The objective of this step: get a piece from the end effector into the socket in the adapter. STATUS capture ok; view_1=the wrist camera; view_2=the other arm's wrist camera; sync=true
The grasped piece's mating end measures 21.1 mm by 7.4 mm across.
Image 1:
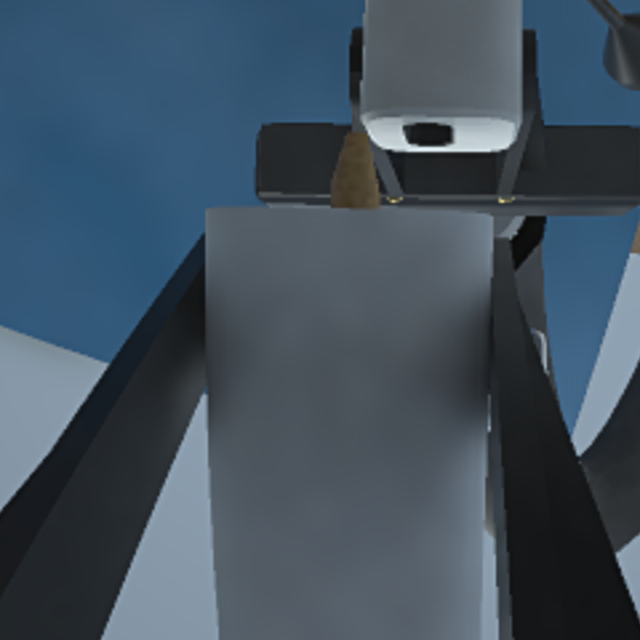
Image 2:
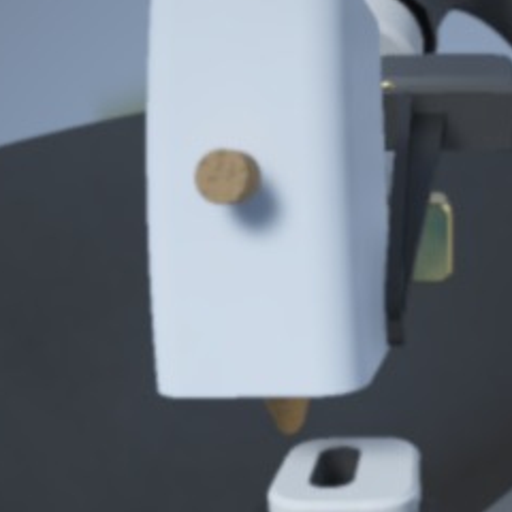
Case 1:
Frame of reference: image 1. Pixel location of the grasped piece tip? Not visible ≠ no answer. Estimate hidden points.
(358, 137)
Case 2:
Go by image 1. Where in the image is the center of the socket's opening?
(429, 135)
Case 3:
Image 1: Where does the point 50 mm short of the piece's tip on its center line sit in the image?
(353, 445)
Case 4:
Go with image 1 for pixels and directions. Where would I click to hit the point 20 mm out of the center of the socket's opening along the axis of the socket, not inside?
(427, 246)
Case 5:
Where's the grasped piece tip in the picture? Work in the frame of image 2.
(292, 426)
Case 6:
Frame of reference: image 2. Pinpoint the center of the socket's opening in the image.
(335, 465)
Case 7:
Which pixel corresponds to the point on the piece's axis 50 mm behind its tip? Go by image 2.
(278, 190)
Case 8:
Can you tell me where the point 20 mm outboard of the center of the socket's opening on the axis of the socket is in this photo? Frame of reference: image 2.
(329, 366)
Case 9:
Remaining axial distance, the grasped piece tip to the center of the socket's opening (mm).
3.3 mm
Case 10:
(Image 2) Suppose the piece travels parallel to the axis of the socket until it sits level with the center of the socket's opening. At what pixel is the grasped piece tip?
(293, 441)
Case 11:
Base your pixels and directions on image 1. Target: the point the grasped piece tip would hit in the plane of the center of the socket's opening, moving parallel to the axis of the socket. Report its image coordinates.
(358, 117)
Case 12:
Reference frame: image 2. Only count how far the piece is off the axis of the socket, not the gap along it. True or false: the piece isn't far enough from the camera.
False
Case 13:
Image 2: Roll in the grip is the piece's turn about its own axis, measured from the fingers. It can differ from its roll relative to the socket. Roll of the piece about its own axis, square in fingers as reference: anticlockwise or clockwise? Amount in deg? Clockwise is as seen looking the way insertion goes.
Clockwise, 4 deg
